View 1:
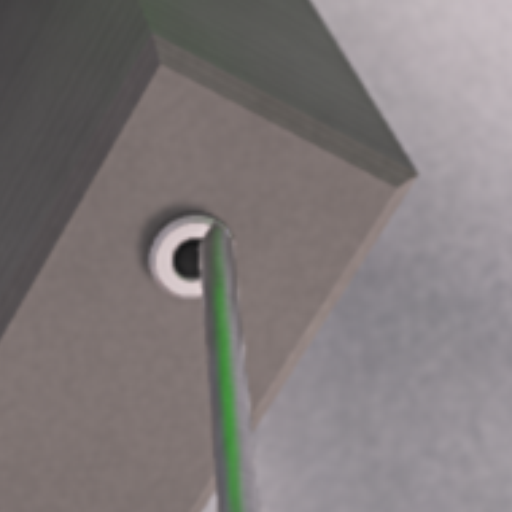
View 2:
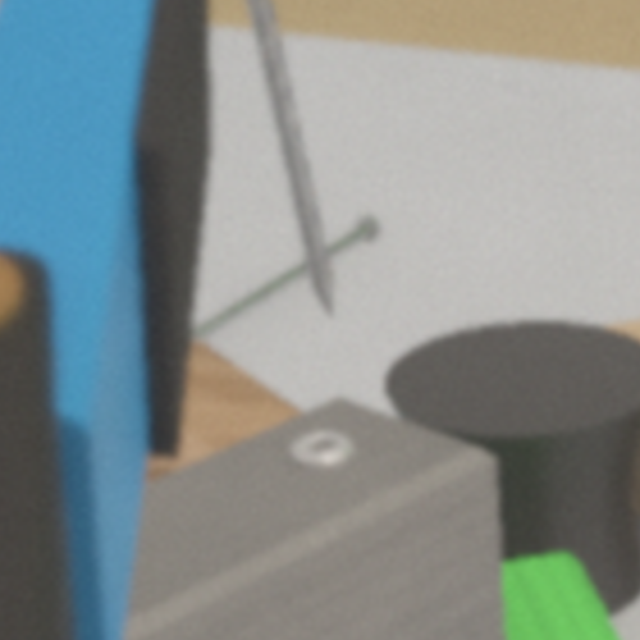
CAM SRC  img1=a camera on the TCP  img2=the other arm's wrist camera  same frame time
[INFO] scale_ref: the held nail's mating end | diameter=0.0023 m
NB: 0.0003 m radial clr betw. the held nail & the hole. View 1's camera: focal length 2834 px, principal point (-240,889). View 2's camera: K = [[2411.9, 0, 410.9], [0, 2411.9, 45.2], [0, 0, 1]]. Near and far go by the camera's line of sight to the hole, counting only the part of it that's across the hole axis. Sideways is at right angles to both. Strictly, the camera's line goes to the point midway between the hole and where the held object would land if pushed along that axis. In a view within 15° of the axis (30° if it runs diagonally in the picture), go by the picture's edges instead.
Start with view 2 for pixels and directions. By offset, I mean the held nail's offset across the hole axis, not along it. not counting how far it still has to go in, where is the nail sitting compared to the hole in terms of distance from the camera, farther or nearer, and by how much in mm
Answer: farther, 5.7 mm

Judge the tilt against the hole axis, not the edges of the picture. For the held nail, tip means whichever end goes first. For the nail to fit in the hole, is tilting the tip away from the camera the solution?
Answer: No

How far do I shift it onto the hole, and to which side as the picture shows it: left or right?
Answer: 1.8 mm to the left

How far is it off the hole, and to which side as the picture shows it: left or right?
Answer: 1.8 mm to the right

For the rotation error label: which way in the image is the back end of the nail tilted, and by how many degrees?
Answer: Left, 7°

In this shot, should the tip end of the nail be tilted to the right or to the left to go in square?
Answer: It should be tilted to the left.
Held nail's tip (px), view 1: (214,223)
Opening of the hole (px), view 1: (193,259)
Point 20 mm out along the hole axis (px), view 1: (236,372)
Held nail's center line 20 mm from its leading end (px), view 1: (227,375)
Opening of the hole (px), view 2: (321,444)
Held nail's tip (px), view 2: (330,317)
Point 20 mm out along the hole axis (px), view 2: (304,241)
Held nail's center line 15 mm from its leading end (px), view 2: (298,172)
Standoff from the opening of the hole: 10.1 mm
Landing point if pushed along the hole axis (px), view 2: (338,416)
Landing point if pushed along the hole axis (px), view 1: (193,172)
